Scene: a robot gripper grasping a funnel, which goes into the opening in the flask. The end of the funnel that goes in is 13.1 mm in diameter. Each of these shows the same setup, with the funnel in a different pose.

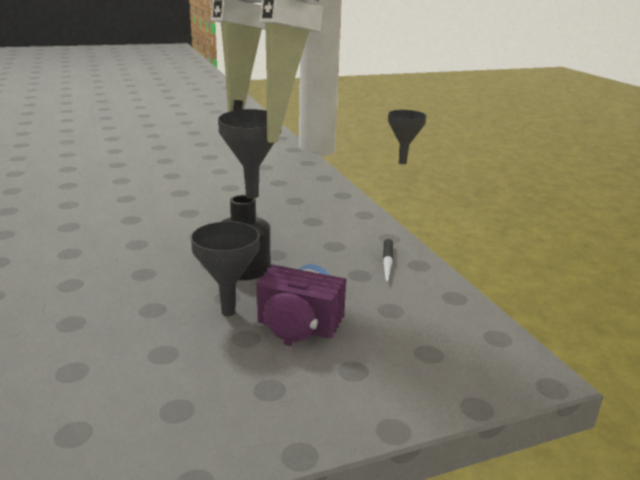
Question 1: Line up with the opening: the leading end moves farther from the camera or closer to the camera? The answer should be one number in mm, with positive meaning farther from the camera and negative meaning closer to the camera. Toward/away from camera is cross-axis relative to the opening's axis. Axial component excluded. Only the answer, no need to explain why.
+1.6
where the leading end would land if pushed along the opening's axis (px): [252, 199]
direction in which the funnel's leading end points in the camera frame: [-0.02, 0.87, 0.48]

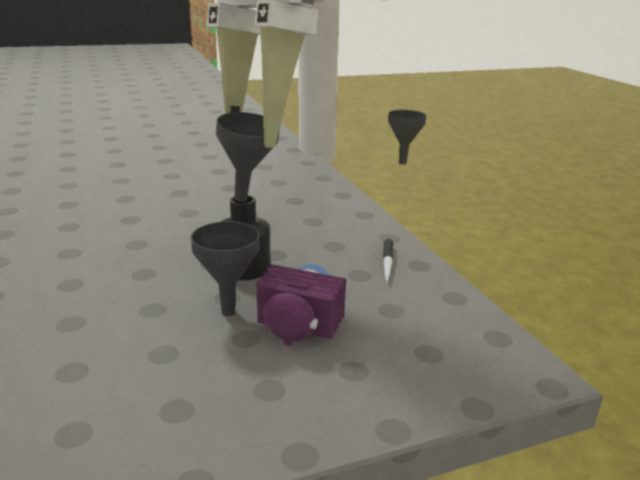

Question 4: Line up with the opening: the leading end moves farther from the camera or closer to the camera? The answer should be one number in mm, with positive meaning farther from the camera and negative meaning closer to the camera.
+1.0
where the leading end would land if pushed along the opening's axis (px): [240, 199]
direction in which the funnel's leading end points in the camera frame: [-0.16, 0.84, 0.52]

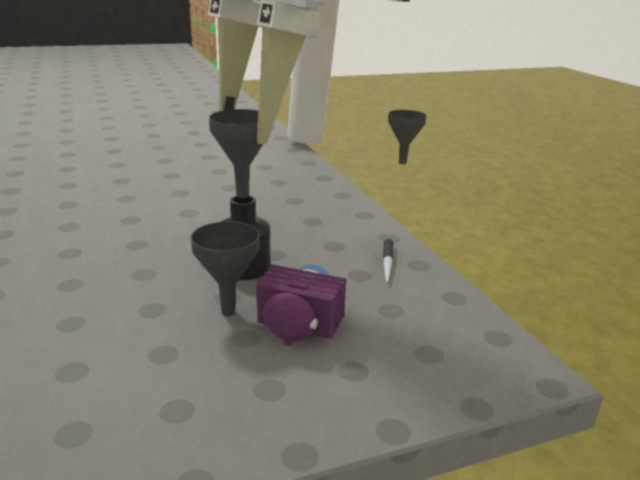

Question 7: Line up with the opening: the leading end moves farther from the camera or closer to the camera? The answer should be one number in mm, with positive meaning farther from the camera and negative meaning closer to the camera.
0.0
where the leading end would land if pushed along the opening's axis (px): [242, 199]
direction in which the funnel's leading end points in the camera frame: [-0.03, 0.90, 0.44]

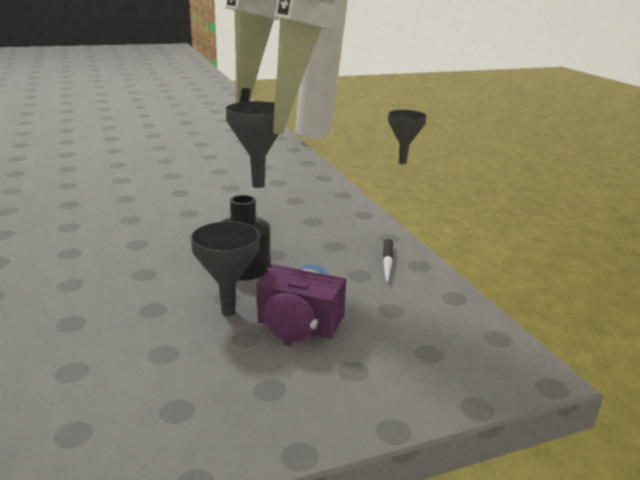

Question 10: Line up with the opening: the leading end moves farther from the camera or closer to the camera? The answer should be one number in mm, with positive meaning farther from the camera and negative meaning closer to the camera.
-8.7
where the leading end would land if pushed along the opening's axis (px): [258, 195]
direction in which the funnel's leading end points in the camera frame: [-0.02, 0.91, 0.42]

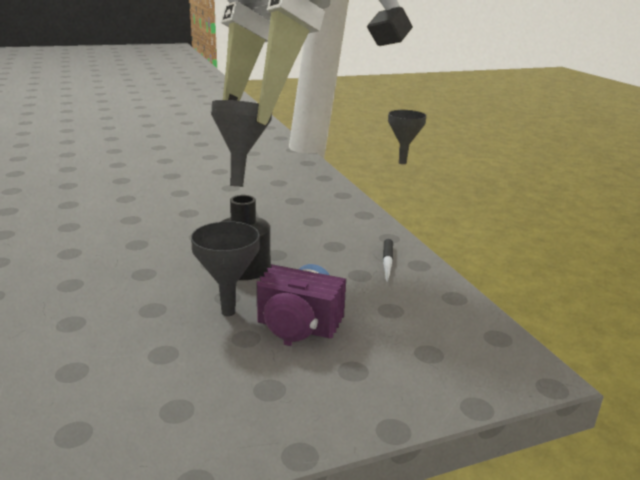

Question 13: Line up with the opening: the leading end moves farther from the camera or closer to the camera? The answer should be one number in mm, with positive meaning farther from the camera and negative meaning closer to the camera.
+0.7
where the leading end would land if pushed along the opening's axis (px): [237, 199]
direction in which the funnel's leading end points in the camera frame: [-0.08, 0.99, 0.09]

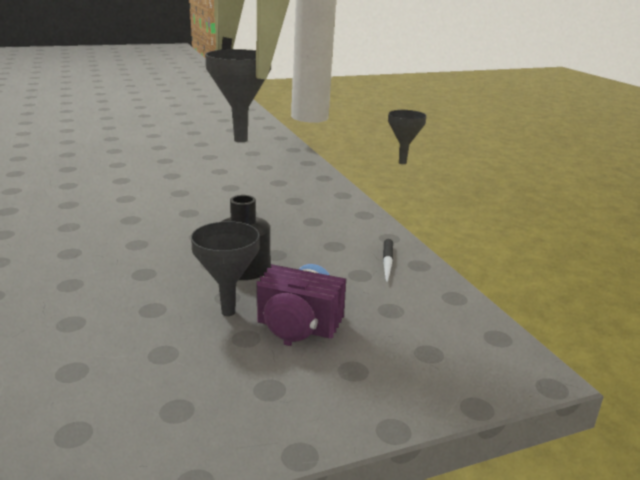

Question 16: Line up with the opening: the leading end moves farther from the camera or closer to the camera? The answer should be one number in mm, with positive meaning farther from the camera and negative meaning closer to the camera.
+1.6
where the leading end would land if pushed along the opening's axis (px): [242, 200]
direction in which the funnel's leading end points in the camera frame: [-0.03, 0.90, 0.44]

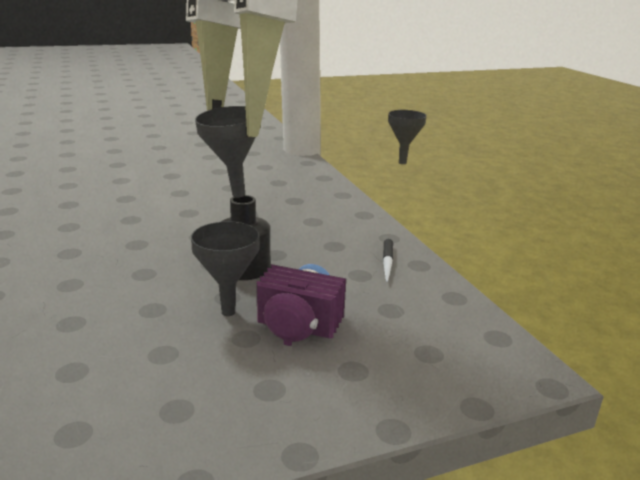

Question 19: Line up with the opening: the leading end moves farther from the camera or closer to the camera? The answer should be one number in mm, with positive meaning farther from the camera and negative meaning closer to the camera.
+8.4
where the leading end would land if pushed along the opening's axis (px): [239, 203]
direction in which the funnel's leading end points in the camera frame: [0.07, 0.87, 0.50]

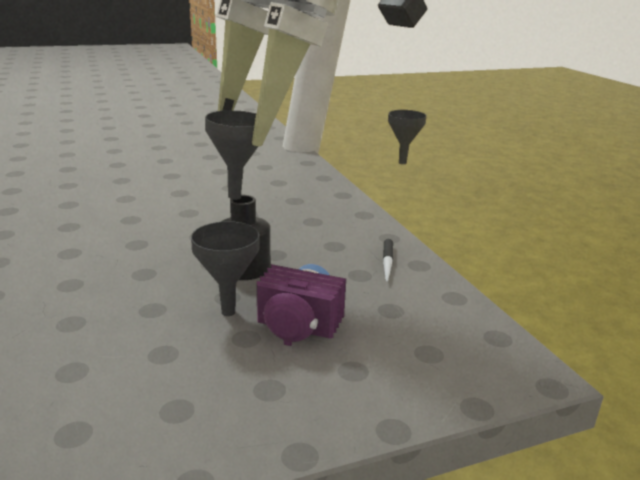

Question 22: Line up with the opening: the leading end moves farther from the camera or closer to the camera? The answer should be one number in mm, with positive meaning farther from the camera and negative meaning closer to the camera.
+0.4
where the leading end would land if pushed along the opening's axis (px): [234, 199]
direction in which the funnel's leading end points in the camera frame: [-0.09, 0.90, 0.43]
